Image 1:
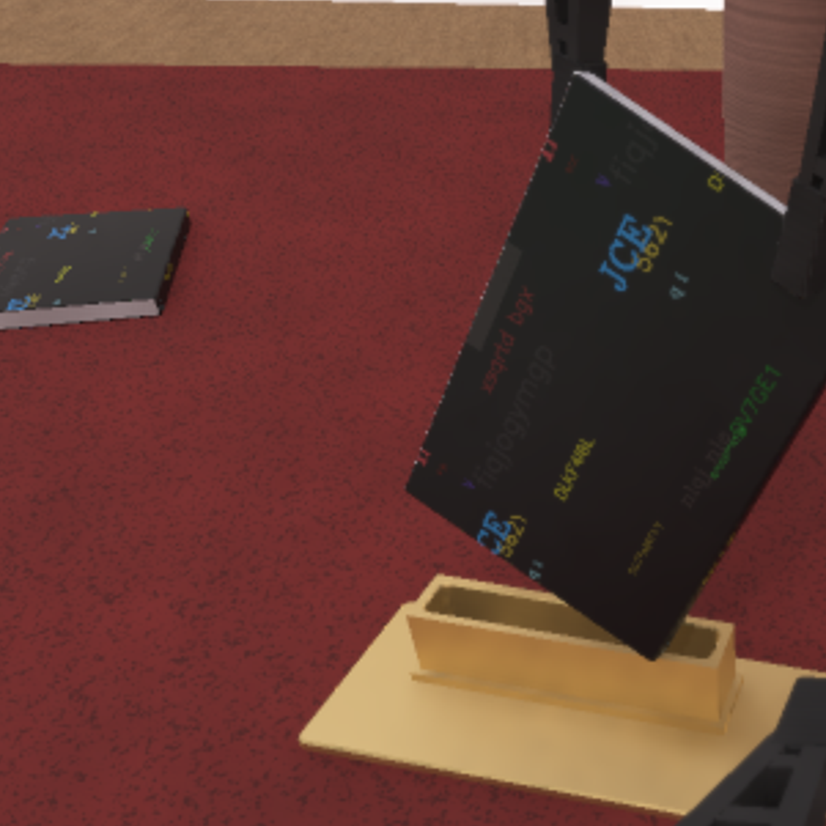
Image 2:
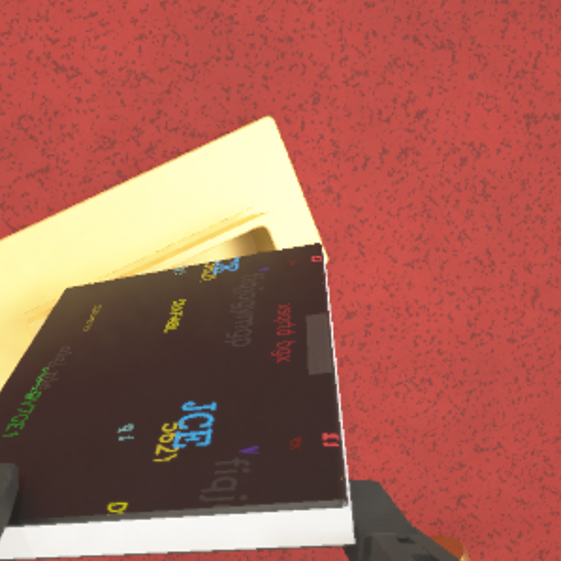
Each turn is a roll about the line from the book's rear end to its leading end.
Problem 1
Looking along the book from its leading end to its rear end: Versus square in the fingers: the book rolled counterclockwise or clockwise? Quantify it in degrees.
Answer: Clockwise, 15 deg
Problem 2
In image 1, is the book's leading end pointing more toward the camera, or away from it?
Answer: Away
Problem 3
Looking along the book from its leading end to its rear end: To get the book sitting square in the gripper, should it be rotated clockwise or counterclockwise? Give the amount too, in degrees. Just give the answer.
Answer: Counterclockwise, 15 deg
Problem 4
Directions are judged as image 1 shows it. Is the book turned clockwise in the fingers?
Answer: No
